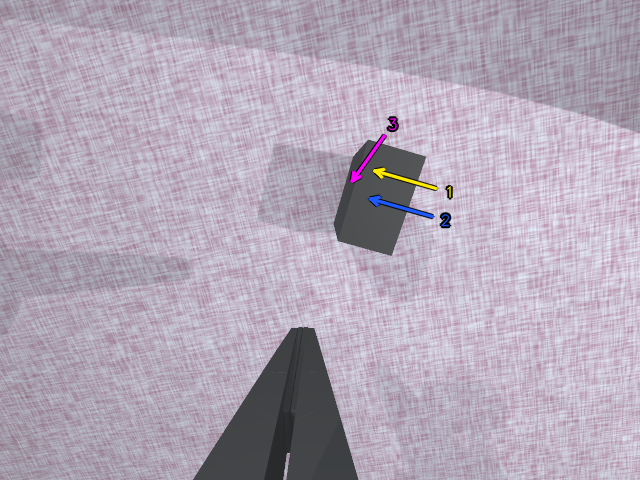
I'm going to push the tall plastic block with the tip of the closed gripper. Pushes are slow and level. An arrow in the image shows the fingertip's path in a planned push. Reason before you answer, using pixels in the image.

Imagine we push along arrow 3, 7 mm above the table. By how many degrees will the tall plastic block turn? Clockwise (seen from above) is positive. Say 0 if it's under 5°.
Center of mass: [369, 198]
Path: [384, 135] to [352, 180]
Looking along the push, its line passes 13 mm right of the center of mass.
Pushing on the right turns it counterclockwise.
Answer: -22
